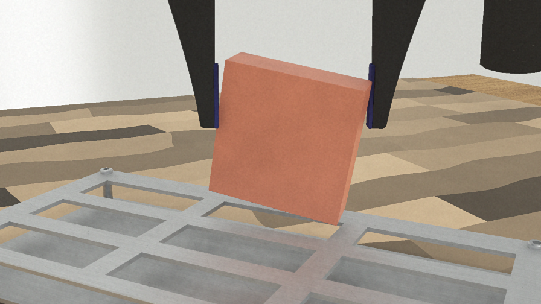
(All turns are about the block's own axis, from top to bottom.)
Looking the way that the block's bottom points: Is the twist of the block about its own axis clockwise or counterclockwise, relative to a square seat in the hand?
clockwise
